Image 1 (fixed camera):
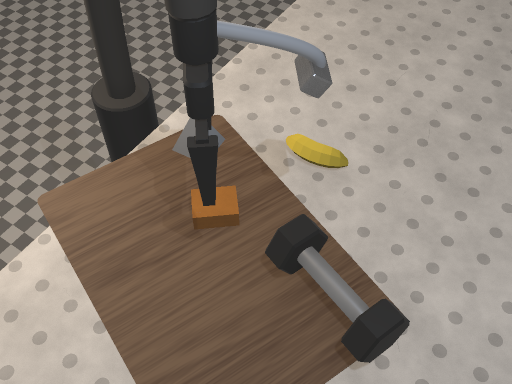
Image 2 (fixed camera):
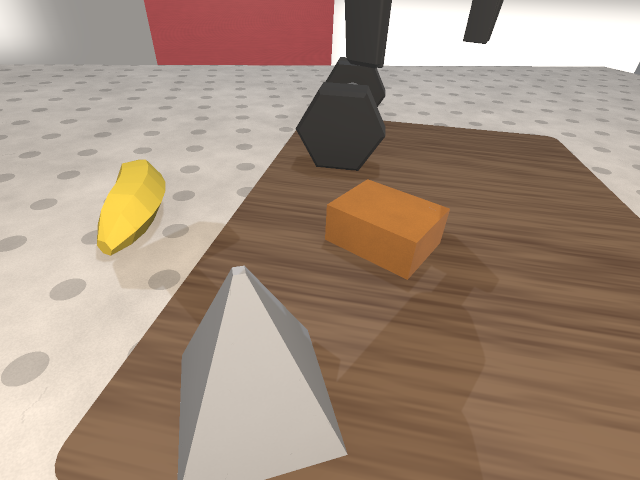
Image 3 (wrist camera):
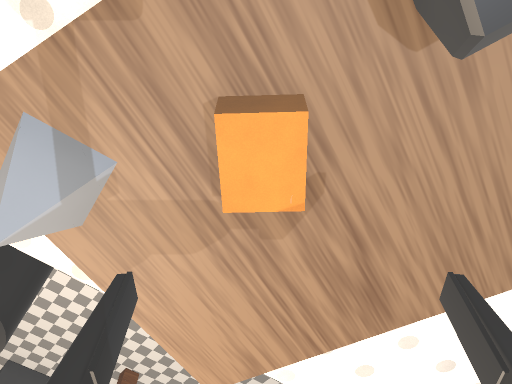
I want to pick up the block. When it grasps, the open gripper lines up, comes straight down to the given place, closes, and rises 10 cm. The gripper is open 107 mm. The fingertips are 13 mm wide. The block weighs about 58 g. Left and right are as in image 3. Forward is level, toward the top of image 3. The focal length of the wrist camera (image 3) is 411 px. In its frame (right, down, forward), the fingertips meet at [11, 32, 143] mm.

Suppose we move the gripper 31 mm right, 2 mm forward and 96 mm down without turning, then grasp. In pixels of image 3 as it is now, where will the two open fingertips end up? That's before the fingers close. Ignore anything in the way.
[237, 155] and [434, 155]

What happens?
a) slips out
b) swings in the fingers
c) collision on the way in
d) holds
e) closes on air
c

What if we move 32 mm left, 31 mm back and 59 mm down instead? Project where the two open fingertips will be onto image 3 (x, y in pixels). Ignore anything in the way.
[112, 245] and [321, 245]
